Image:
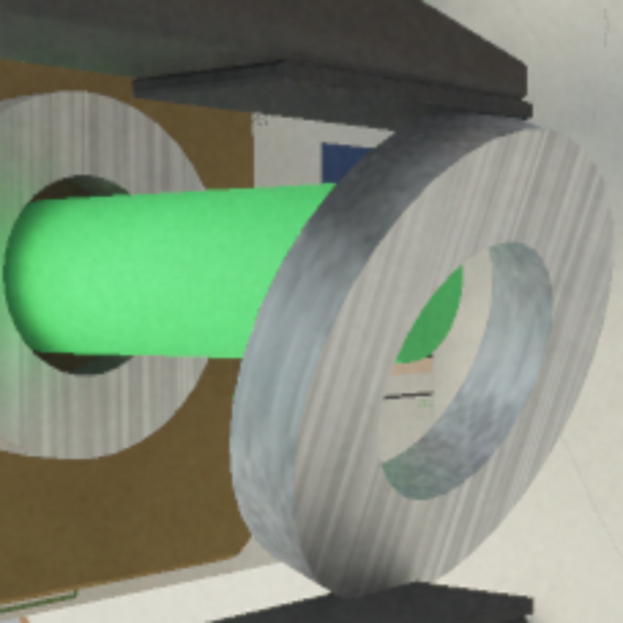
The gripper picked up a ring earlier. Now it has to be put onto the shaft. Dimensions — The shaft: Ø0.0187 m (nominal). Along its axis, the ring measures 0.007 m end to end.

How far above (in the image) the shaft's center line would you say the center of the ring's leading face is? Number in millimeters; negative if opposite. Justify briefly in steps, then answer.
Leading end at (408, 342), shaft at (407, 271)
Gap along the axis ≈ 12.6 mm
Pushed straight on, it lands at (303, 340)
Its miss has a component of 69.1 px down in the image
Scale that way ≈ 10.27 px/mm
Offset = 69.1 / 10.27 = 6.7 mm
So: -6.7
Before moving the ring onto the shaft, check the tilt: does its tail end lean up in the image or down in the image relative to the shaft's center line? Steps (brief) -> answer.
Leading end at (408, 342)
10 mm back along its center line: (498, 386)
If it were straight, that would be at (500, 344)
The difference has a component of 42.5 px down in the image
At about 11.74 px/mm, that's 42.5 / 11.74 = 3.6 mm
Its tail end leans asin(3.6 / 10) = 21° that way, so its leading end points up in the image
So: Down
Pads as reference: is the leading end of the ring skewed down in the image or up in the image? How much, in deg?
21° up
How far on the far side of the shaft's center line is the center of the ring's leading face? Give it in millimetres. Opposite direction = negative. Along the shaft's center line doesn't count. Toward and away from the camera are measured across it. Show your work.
Leading end at (408, 342), shaft at (407, 271)
Gap along the axis ≈ 12.6 mm
Pushed straight on, it lands at (303, 340)
Its miss has a component of 103.2 px toward the camera
Scale that way ≈ 6.8 px/mm
Offset = 103.2 / 6.8 = 15.2 mm
So: -15.2
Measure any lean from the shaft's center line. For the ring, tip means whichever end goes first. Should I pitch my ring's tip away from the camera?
Yes.
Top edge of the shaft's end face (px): (407, 179)
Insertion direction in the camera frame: [-0.82, 0.00, 0.57]
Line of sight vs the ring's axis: 58°
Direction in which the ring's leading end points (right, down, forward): [-0.80, -0.36, 0.47]
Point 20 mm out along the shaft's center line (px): (572, 268)
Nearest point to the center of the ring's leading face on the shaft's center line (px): (508, 269)
